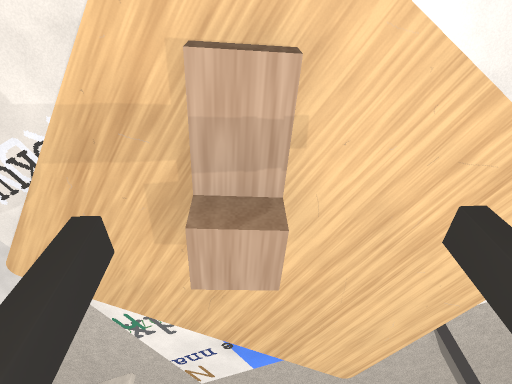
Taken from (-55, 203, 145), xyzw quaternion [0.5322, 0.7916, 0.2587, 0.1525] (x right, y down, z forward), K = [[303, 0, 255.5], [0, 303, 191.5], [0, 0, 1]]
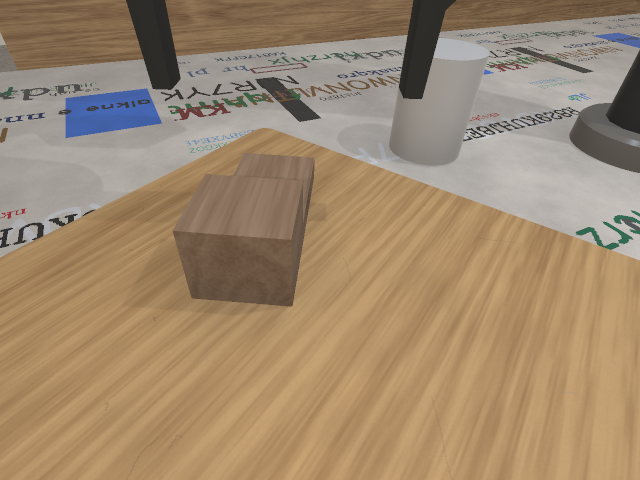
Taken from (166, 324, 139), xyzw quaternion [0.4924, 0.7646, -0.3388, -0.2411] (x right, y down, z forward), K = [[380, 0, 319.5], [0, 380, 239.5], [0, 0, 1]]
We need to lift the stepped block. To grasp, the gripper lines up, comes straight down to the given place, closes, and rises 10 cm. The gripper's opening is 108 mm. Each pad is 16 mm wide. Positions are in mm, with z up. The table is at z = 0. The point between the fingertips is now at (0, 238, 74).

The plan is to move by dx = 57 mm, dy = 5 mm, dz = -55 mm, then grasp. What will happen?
It's held firmly, and lifts cleanly.

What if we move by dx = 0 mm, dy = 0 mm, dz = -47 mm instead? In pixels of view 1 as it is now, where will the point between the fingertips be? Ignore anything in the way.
(270, 158)

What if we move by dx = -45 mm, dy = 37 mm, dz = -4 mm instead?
(469, 141)

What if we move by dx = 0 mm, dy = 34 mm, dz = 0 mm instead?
(370, 256)

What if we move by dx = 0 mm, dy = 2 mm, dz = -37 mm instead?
(277, 172)

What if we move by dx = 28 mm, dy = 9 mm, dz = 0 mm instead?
(270, 290)

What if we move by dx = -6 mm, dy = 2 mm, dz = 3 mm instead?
(298, 224)

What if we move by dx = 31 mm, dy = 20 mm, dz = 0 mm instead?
(294, 300)
